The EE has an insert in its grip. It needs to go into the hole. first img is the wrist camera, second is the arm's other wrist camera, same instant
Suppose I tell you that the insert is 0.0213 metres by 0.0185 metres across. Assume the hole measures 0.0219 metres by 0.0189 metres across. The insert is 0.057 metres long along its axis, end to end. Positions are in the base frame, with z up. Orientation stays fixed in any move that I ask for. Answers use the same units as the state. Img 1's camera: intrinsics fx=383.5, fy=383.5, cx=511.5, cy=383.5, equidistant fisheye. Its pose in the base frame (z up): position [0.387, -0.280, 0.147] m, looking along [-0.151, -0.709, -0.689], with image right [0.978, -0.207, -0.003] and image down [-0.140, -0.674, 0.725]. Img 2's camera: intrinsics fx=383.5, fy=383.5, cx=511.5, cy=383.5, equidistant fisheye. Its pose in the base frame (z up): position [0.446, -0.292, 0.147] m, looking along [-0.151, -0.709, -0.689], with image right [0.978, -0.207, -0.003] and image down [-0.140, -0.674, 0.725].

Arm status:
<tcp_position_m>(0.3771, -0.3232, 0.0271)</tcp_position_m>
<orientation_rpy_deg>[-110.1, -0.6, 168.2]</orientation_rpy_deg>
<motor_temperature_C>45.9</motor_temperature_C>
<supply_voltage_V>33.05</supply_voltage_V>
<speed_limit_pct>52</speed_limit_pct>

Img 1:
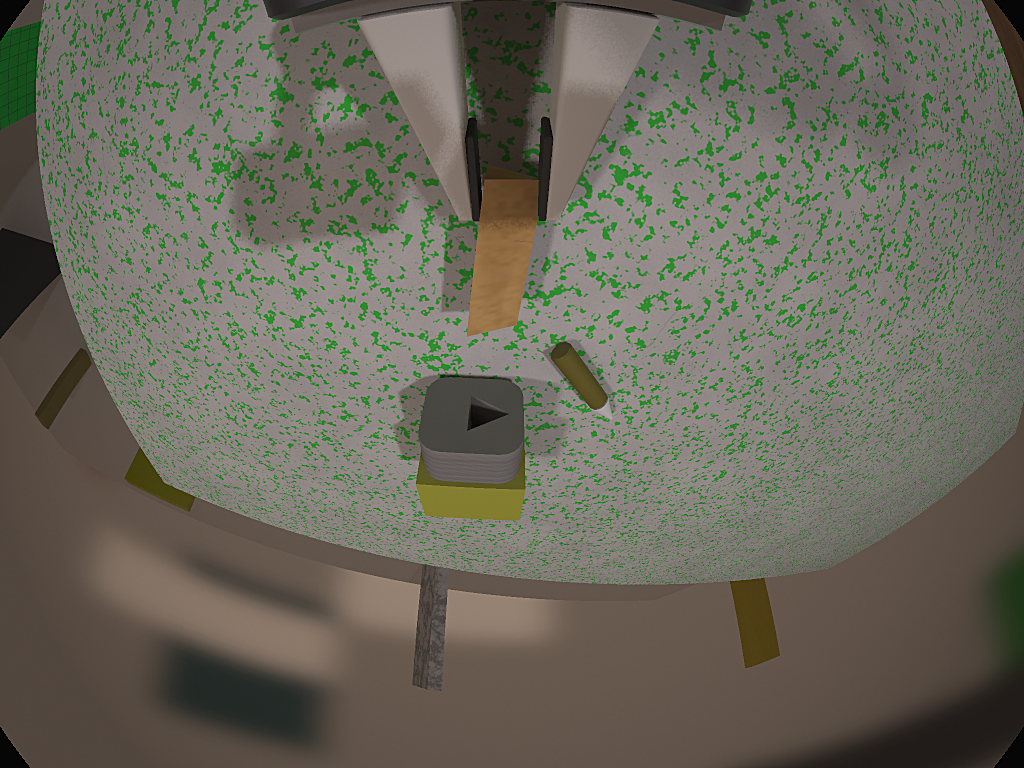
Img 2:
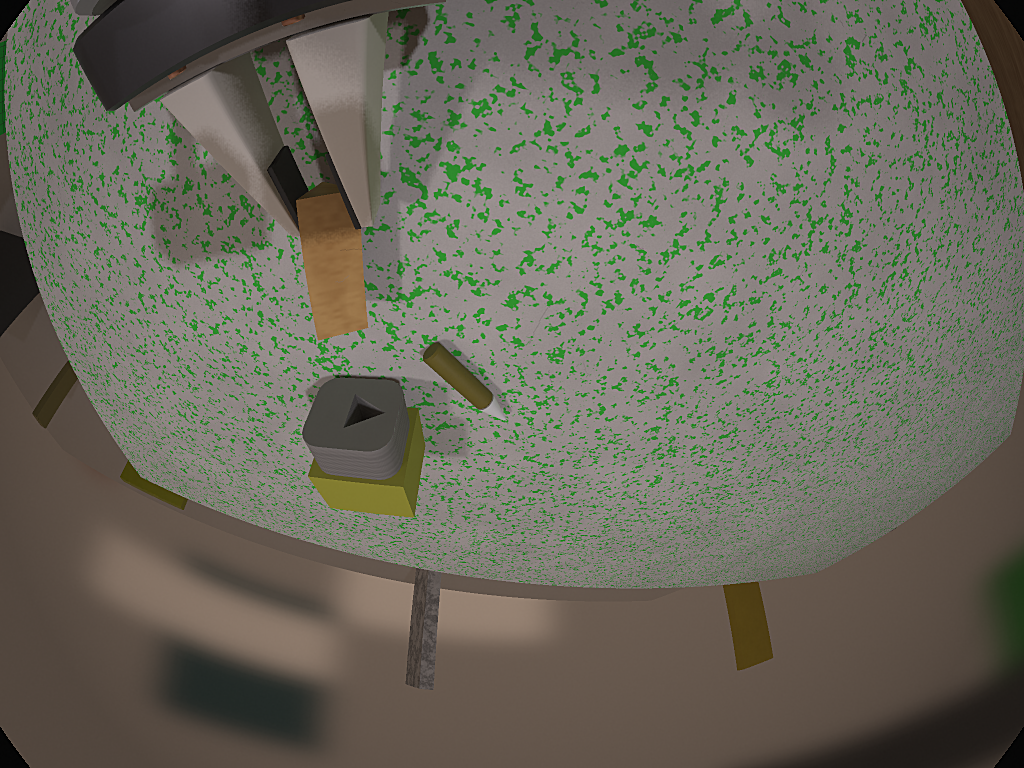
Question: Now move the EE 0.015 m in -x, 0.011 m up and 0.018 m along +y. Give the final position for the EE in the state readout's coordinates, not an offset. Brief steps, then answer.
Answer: Now at (0.3771, -0.3232, 0.0271)
Move by (-0.0150, 0.0180, 0.0110)
x: 0.3771 - 0.0150 = 0.3621
y: -0.3232 + 0.0180 = -0.3052
z: 0.0271 + 0.0110 = 0.0381
Answer: (0.3621, -0.3052, 0.0381)
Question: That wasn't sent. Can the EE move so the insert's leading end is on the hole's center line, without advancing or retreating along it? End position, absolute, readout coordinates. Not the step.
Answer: (0.3770, -0.3232, 0.0322)
